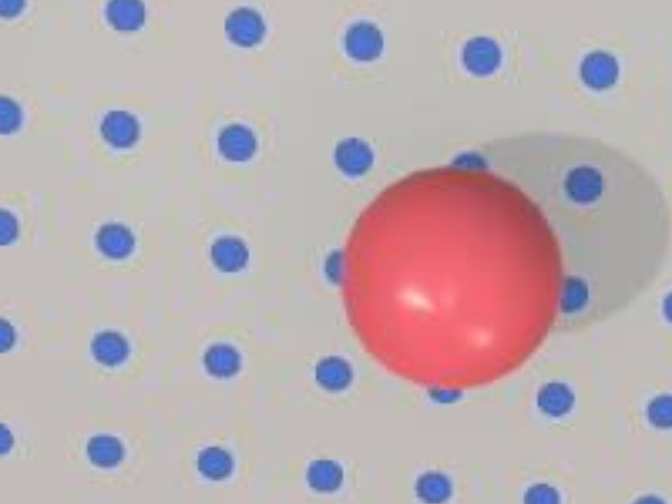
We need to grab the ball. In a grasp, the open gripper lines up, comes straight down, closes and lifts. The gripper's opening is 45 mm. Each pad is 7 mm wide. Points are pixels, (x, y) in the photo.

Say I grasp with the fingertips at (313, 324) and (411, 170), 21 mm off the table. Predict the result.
A finger hits the ball on the way in.
